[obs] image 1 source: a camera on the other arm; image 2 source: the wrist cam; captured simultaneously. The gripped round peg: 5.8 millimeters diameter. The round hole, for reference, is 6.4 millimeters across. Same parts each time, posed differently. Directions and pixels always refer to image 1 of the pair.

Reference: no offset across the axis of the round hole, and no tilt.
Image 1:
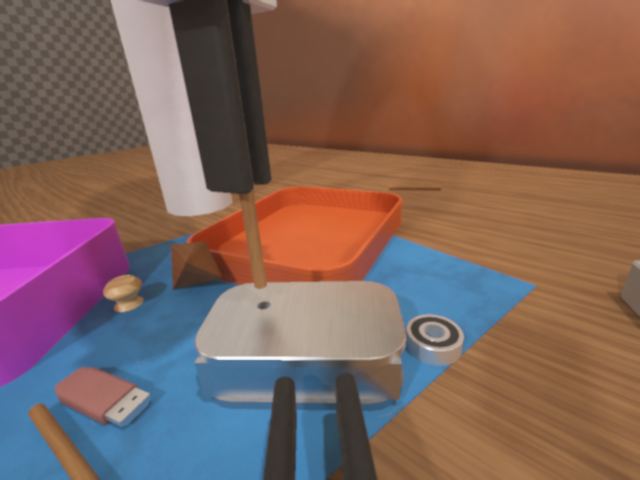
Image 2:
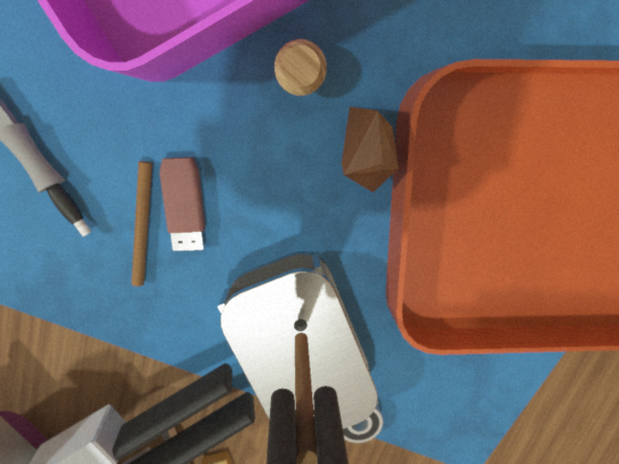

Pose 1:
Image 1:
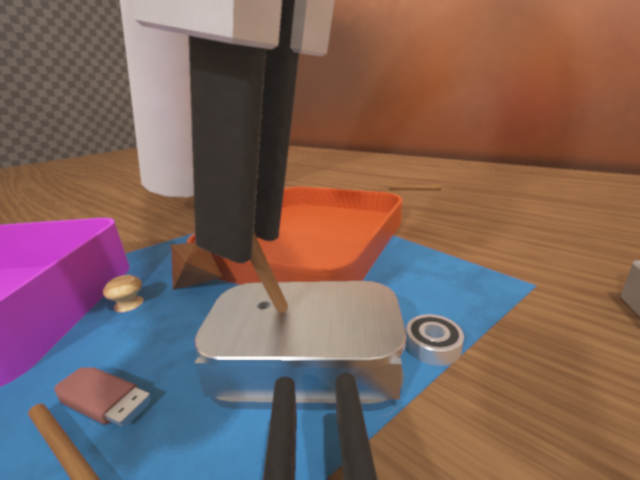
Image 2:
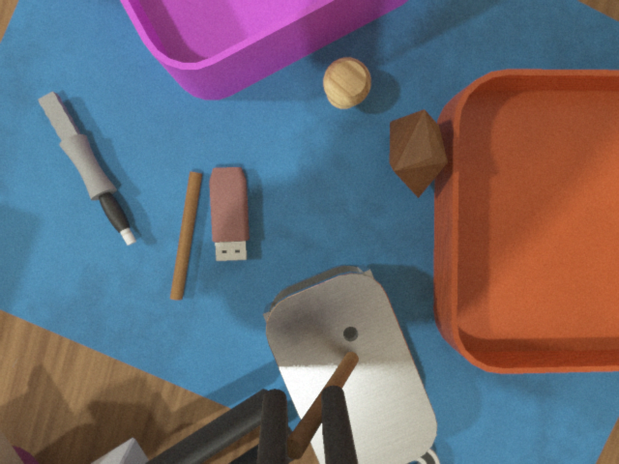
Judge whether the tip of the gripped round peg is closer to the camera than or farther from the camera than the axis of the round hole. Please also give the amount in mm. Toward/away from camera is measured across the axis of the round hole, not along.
6 mm closer
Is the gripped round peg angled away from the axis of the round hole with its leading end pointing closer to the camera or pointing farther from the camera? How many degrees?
21 degrees farther
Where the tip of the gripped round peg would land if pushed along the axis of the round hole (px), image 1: [282, 309]
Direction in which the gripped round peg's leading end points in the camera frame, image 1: [0.17, 0.66, 0.73]
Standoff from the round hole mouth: 1 mm
